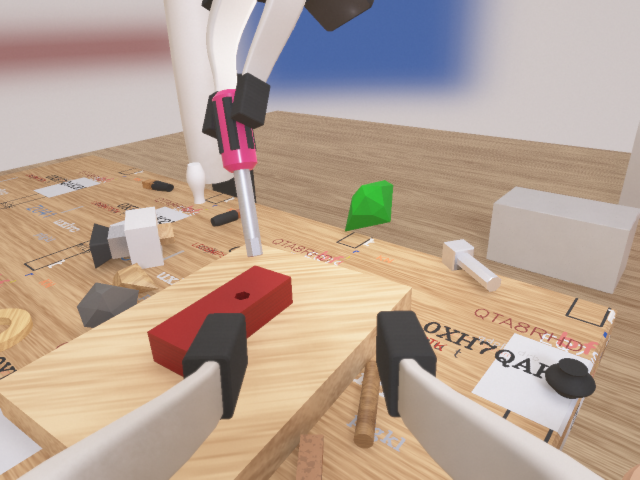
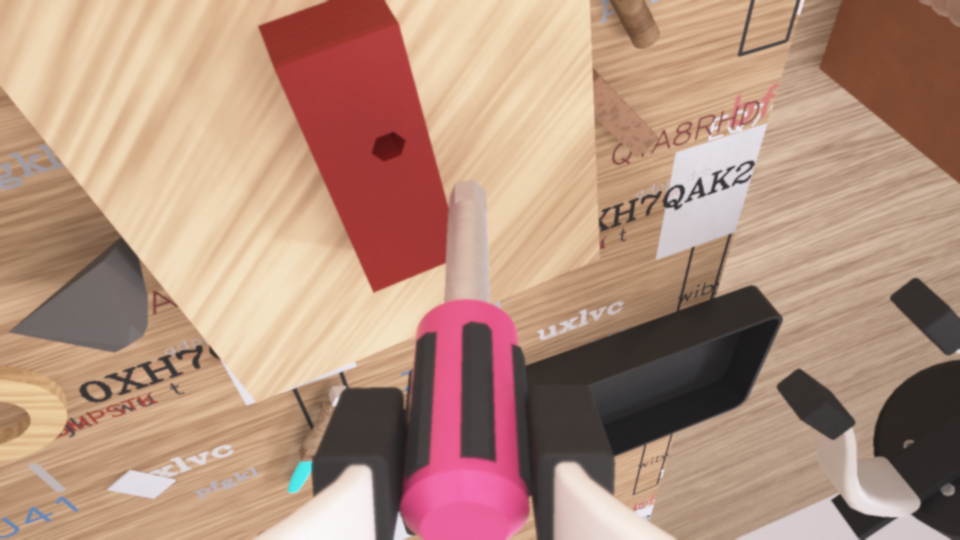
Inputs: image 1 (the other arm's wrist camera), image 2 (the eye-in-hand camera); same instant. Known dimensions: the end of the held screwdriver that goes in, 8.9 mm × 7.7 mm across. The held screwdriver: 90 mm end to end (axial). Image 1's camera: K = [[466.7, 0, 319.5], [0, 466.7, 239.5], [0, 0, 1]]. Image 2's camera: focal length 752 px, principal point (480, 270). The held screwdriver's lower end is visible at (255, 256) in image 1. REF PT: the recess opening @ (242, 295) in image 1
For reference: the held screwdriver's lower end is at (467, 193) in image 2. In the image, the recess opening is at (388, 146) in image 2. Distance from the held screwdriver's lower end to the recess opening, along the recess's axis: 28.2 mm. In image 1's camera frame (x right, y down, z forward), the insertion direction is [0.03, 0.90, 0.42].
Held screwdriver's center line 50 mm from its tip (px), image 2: (466, 336)
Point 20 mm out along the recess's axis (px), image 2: (412, 195)
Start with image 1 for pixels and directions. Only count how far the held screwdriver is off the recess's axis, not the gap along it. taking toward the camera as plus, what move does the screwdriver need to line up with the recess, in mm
-6.8 mm
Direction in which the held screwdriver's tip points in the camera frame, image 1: [0.16, 0.99, 0.04]
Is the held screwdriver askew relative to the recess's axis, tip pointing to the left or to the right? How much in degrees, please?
Right, 3°
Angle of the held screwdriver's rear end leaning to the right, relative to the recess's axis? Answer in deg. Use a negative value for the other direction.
-3
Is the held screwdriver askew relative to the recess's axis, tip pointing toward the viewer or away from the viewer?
Toward
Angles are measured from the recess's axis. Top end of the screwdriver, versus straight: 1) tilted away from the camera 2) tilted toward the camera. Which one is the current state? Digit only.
1
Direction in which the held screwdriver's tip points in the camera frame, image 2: [-0.01, -0.61, 0.79]
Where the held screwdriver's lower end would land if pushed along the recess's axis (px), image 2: (428, 124)
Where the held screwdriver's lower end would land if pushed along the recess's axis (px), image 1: (259, 299)
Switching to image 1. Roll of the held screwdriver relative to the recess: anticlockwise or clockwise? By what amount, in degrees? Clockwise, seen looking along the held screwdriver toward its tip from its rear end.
Clockwise, 1°
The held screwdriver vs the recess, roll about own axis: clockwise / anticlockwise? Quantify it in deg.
Clockwise, 1°
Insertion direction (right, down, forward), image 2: [-0.37, -0.70, 0.62]
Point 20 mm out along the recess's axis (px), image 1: (238, 265)
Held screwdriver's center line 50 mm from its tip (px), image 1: (240, 166)
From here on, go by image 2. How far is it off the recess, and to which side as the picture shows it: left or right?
11.9 mm to the right
